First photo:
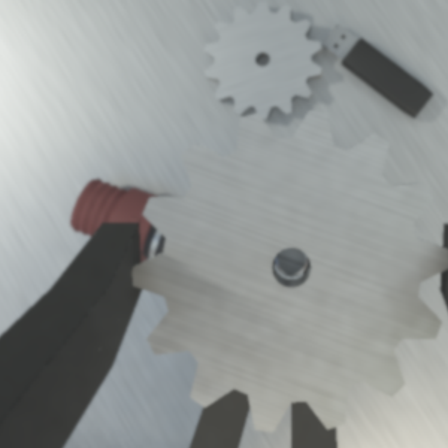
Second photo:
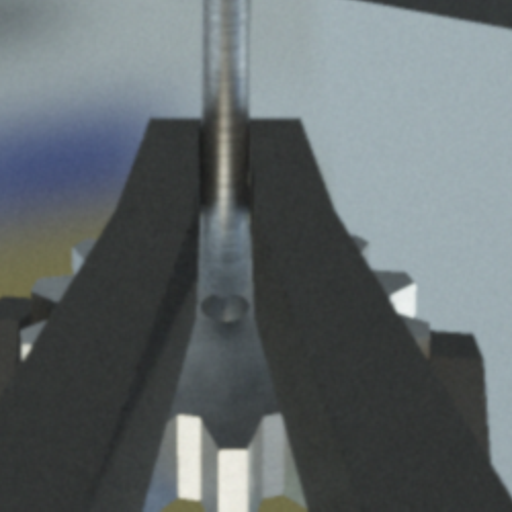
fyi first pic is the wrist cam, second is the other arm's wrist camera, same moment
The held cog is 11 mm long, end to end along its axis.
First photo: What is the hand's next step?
It's lined up and straight, so guide it straight on.
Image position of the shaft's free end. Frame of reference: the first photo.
[291, 260]
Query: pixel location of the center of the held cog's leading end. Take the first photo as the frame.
[291, 261]
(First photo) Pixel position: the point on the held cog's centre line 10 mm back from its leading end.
[291, 267]
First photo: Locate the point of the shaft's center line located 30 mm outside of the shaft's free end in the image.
[291, 280]
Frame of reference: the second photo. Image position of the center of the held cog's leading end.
[225, 306]
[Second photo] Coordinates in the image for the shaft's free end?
[225, 287]
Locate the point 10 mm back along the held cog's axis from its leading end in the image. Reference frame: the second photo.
[225, 373]
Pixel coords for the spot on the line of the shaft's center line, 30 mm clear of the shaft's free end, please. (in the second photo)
[224, 483]
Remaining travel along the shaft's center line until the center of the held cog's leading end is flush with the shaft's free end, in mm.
2.9 mm
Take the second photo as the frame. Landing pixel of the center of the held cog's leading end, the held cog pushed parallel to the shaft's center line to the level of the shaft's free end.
[225, 286]
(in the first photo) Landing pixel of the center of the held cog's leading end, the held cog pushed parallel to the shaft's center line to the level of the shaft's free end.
[291, 259]
